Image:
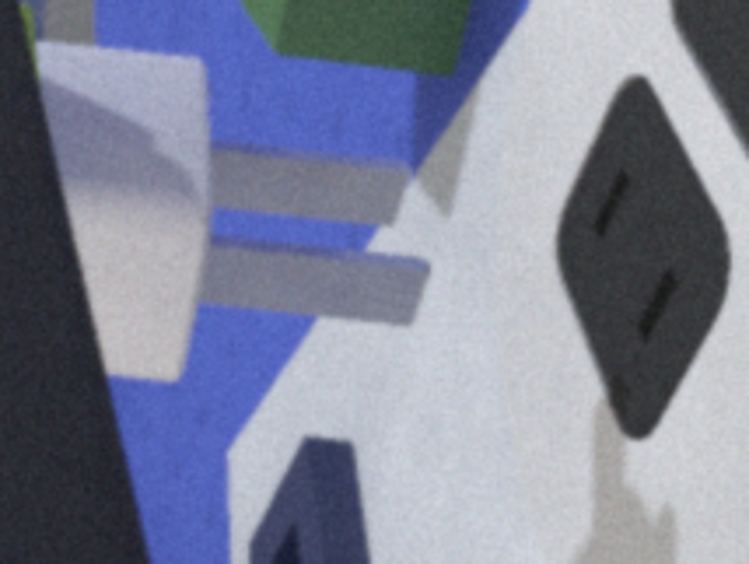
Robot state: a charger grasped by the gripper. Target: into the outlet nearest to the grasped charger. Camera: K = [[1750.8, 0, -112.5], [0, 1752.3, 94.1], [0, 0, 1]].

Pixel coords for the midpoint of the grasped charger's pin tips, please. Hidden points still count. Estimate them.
x=412, y=242
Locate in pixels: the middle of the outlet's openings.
x=633, y=252
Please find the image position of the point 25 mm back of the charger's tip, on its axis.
x=116, y=209
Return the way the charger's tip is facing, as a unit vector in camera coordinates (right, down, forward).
[0.99, 0.11, -0.07]
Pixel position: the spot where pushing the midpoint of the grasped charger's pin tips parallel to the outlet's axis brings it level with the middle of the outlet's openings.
x=621, y=267
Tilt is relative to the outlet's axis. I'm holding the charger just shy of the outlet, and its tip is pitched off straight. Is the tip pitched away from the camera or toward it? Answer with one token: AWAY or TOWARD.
TOWARD
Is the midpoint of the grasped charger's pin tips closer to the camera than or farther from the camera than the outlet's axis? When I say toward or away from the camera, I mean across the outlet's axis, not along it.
Farther
